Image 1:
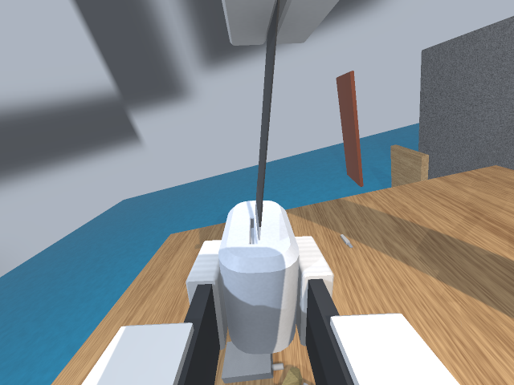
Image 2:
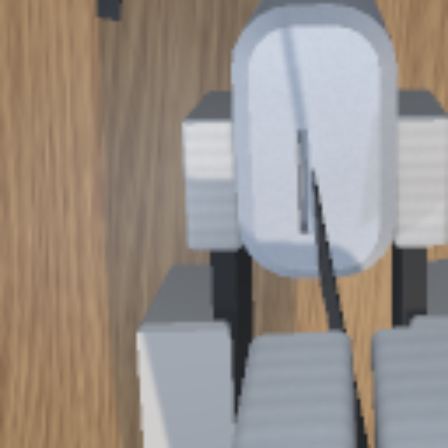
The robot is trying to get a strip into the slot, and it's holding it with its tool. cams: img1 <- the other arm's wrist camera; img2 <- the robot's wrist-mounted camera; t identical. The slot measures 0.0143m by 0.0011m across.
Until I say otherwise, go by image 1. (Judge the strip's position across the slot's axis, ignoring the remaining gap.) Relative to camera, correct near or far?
Far
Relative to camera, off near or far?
Near
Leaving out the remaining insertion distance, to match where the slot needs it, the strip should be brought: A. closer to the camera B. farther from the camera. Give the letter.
B
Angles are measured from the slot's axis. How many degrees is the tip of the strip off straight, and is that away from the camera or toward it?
5°, away from the camera
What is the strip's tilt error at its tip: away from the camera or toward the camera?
The tip is off by 5° away from the camera.
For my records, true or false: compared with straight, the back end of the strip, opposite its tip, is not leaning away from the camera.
True
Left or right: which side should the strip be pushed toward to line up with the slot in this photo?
left
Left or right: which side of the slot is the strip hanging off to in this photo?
right
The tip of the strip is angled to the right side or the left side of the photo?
It is angled to the left side.
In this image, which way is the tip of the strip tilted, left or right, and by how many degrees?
Left, 6 degrees
